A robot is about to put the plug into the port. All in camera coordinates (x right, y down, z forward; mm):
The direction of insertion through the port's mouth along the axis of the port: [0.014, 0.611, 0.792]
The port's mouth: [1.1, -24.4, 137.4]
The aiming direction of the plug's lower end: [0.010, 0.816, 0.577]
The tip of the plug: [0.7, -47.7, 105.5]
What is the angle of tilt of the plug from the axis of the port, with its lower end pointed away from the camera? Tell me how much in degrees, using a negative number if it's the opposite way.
-17
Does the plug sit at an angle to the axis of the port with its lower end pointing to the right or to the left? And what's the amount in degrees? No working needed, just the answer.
0 degrees
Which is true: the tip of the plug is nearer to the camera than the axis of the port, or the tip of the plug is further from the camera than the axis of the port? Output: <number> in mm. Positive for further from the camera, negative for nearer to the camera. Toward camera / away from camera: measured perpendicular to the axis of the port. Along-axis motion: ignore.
-1.0
